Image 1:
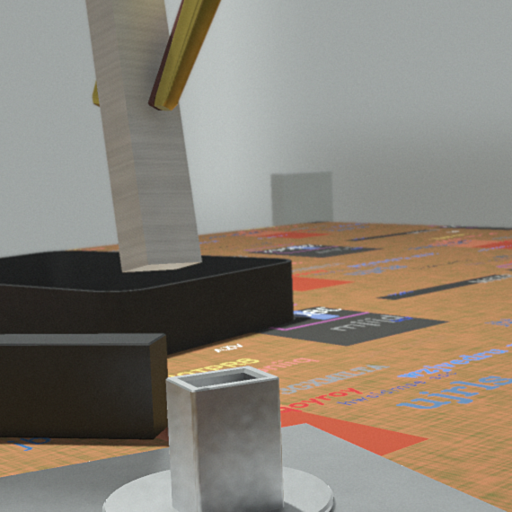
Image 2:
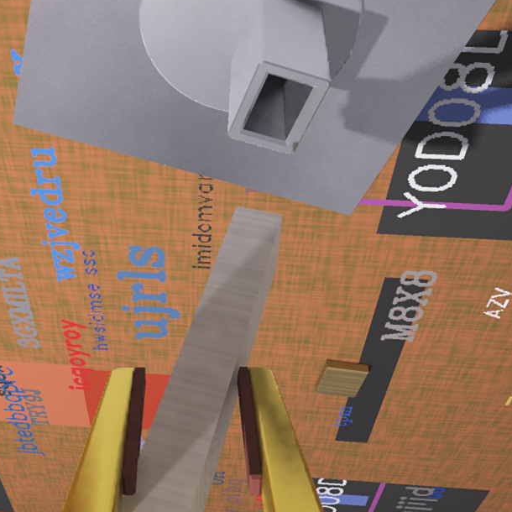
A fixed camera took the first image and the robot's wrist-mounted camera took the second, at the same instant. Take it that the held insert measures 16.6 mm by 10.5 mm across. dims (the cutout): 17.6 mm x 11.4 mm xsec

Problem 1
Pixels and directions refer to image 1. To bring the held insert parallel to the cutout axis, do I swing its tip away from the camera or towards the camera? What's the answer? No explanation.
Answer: Away
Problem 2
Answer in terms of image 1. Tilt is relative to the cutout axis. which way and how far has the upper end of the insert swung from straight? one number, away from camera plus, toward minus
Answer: +12°
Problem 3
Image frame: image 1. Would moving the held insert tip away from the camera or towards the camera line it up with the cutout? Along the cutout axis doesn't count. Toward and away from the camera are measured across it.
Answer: Away
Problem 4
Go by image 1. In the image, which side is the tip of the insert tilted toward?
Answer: Right
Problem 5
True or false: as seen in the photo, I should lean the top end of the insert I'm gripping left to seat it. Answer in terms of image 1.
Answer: False
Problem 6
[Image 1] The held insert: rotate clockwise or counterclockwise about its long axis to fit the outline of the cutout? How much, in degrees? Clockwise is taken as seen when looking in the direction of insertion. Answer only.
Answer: Clockwise, 18°
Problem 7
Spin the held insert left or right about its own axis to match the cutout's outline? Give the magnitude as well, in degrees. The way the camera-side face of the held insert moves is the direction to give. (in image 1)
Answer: Left, 18°
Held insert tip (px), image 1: (162, 267)
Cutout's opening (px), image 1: (222, 377)
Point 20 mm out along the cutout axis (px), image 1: (218, 299)
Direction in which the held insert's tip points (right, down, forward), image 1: [0.15, 0.98, -0.10]
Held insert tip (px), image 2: (257, 237)
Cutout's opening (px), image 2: (277, 110)
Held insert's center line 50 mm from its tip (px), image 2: (196, 416)
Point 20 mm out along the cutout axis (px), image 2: (278, 164)
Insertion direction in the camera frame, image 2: [0.08, -0.72, 0.69]
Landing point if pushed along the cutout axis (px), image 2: (257, 154)
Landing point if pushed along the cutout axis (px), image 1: (168, 385)
